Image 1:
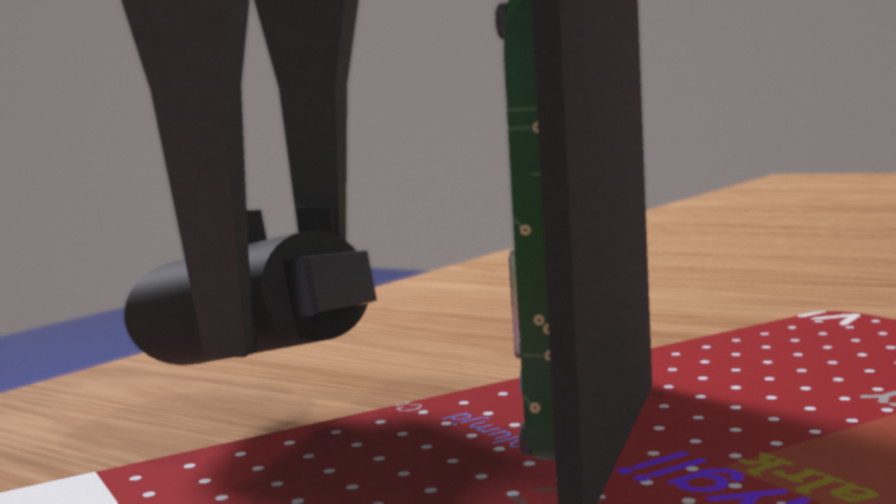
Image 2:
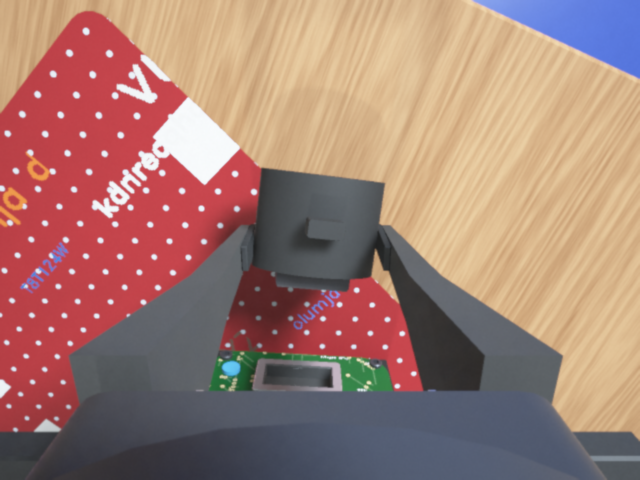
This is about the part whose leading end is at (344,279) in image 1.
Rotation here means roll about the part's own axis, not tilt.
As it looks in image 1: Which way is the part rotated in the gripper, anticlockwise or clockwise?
clockwise
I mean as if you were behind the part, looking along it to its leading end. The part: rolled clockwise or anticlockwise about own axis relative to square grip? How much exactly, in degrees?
anticlockwise, 8°
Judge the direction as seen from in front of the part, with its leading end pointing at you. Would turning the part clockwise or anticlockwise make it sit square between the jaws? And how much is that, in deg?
anticlockwise, 8°
